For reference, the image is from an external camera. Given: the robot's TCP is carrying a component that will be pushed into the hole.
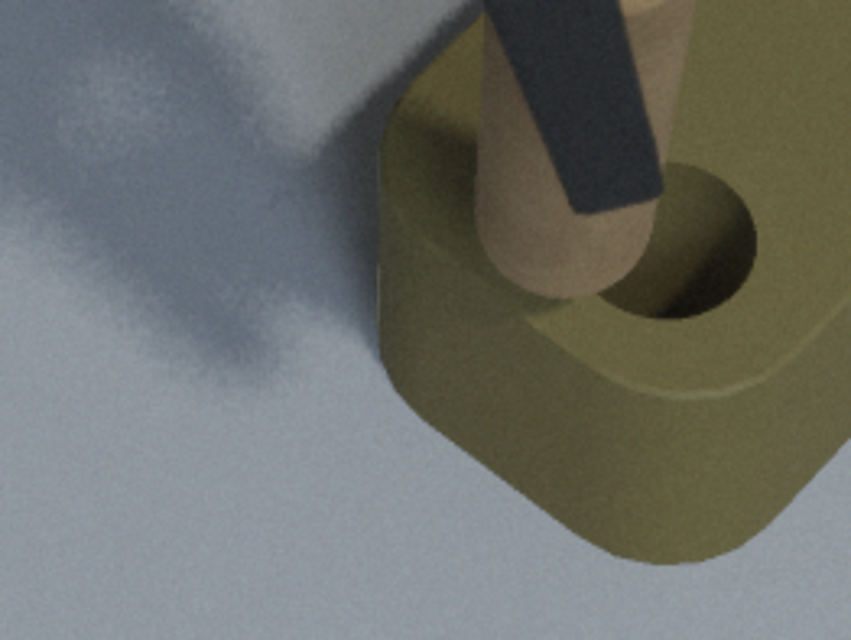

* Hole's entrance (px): (663, 239)
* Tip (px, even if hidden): (563, 214)
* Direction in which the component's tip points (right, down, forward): [0.06, 0.23, 0.97]
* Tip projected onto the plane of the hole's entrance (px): (557, 304)
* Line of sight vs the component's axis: 14°
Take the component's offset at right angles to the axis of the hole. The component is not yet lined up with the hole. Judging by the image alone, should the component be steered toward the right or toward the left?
Toward the right
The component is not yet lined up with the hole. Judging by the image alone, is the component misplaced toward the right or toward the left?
Toward the left
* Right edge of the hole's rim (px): (756, 248)
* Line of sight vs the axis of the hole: 31°
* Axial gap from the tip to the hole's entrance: 13.8 mm
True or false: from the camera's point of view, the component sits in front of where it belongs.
True
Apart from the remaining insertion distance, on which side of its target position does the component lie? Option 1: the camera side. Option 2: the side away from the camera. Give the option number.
1
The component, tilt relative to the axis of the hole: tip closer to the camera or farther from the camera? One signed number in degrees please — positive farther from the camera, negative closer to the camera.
18
